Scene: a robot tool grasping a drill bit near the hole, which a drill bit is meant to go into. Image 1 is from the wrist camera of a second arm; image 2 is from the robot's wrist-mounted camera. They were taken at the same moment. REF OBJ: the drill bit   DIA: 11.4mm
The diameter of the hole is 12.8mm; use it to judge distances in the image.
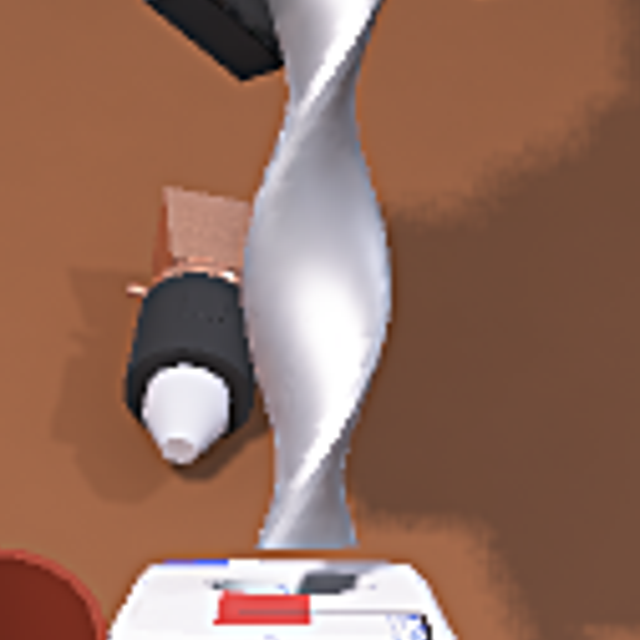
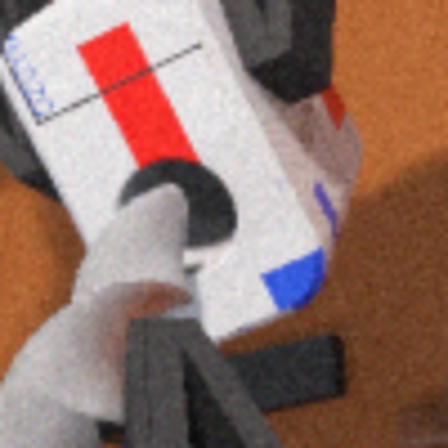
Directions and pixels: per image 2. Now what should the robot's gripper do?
Tilt the drill bit's tail end 3 degrees up in the image, pivoting on its leading end. Move the drill bit 1 mm right and 1 mm up in the image. Then guide it straight in.
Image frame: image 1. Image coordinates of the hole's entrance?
(292, 582)
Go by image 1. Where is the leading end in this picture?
(308, 546)
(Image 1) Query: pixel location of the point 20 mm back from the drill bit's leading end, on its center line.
(316, 285)
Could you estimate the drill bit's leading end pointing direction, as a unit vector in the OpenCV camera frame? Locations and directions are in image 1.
[-0.03, 1.00, 0.01]
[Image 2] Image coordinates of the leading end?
(163, 233)
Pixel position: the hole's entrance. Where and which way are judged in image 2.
(176, 218)
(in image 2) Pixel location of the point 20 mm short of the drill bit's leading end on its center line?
(122, 306)
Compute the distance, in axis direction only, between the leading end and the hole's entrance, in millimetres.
3
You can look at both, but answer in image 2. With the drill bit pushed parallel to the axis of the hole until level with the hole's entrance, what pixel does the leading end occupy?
(168, 226)
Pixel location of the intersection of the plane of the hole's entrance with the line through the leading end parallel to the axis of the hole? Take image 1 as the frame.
(307, 582)
